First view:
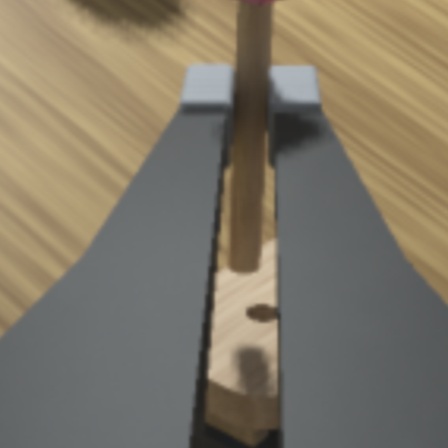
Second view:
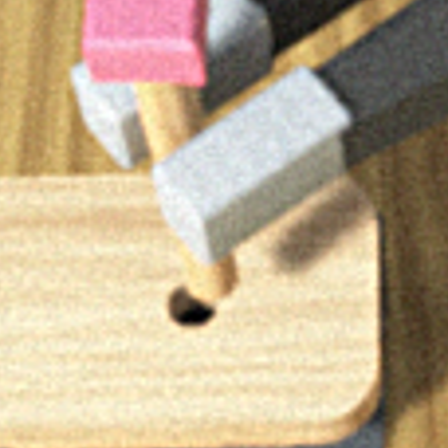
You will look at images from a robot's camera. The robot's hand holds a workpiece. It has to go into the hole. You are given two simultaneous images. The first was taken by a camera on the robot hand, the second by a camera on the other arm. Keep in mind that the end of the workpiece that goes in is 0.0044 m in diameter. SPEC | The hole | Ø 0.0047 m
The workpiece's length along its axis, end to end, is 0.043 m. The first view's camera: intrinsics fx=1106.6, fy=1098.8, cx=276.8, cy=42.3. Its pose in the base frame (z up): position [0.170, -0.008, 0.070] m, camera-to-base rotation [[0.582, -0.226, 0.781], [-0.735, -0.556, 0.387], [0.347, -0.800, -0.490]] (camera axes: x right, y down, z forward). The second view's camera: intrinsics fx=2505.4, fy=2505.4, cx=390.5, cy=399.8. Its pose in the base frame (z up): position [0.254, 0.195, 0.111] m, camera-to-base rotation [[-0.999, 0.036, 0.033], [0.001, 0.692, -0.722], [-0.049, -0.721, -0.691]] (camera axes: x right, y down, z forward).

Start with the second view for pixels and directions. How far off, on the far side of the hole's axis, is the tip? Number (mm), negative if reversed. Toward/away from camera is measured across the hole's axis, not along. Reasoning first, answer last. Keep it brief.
The second view: tip at [213, 278], hole at [192, 305]
The first view: tip at [244, 266], hole at [262, 313]
Let g be the gap along the axis, d the offset away from the second view's camera, and s the offset to the right in the second view
s ≈ 2.3 mm
In the second view it looks 1.7 mm out along the axis: 0.46 g + 0.89 d - 0.01 s = 1.7
In the first view it looks 6.0 mm out along the axis: 0.85 g - 0.19 d - 0.49 s = 6.0
Solving: g = 7.9 mm, d = -2.1 mm
Final answer: -2.1
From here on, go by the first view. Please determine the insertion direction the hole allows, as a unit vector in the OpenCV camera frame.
[-0.05, 0.95, 0.31]
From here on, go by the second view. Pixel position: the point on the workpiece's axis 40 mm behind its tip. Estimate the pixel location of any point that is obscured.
[148, 19]
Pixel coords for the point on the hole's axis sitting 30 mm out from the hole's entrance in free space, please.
[145, 132]
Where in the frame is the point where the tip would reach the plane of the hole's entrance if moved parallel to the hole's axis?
[223, 319]
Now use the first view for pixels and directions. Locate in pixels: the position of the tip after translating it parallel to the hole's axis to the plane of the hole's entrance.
[241, 317]
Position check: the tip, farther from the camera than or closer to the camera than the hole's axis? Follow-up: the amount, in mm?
closer, 1.4 mm
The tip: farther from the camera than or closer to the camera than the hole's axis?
closer
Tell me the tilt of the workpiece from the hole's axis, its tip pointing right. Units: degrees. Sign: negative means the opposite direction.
0
